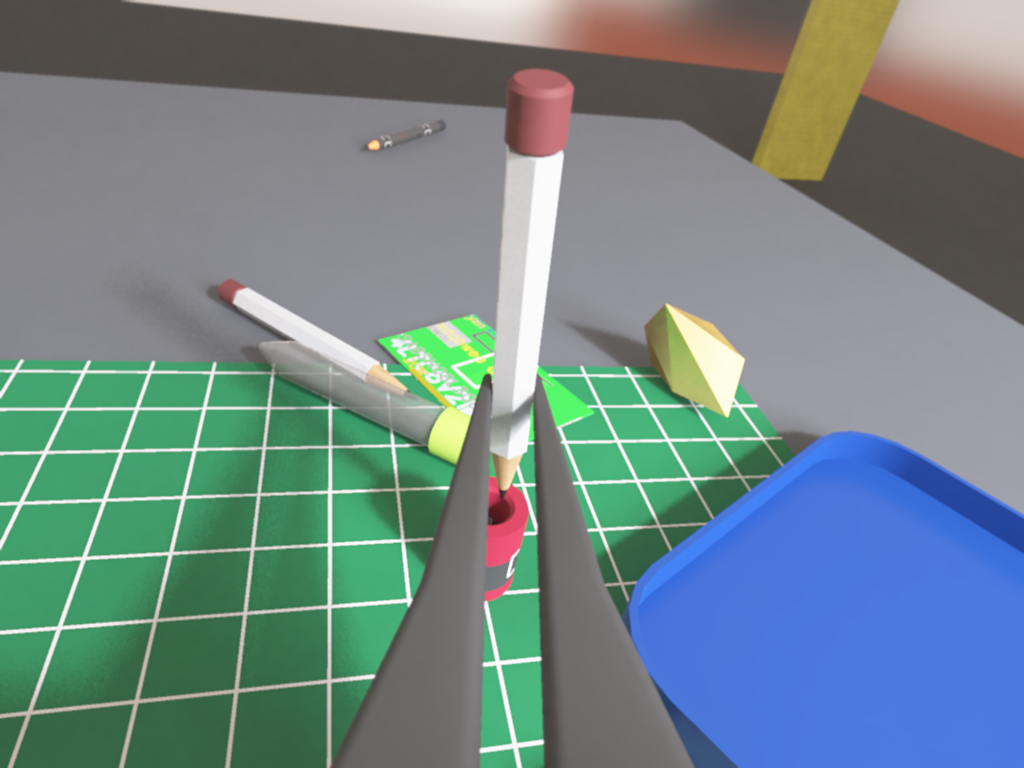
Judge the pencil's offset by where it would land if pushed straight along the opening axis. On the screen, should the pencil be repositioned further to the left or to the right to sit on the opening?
It should be repositioned further to the left.
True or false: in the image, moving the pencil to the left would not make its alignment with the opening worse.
True
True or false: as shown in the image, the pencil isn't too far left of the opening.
True
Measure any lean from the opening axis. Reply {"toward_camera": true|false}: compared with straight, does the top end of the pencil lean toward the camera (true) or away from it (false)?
{"toward_camera": true}
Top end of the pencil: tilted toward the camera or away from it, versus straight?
Toward
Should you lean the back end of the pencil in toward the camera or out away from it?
away
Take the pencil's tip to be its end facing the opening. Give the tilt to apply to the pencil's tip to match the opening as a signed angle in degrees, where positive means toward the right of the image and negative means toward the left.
-4°
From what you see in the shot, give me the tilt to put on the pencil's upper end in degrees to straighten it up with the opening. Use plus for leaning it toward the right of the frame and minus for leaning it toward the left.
4°
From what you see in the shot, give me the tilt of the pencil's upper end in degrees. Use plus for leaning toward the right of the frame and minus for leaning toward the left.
-4°
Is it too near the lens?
Yes
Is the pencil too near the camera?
Yes
